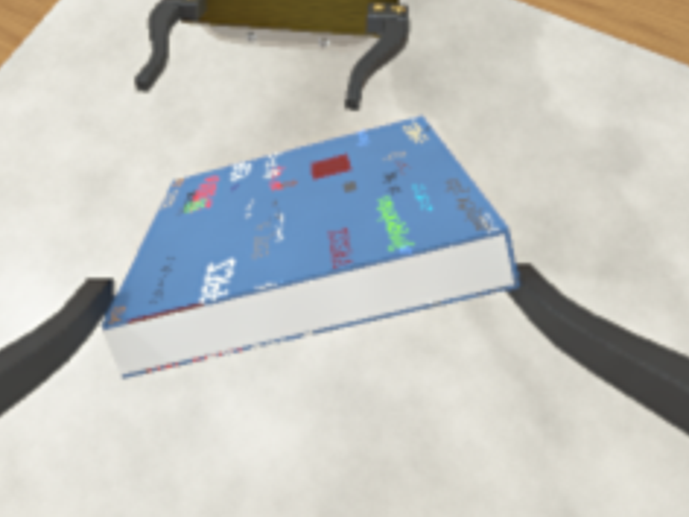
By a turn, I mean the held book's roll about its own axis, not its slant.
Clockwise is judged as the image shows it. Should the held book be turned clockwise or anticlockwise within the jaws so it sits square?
Clockwise
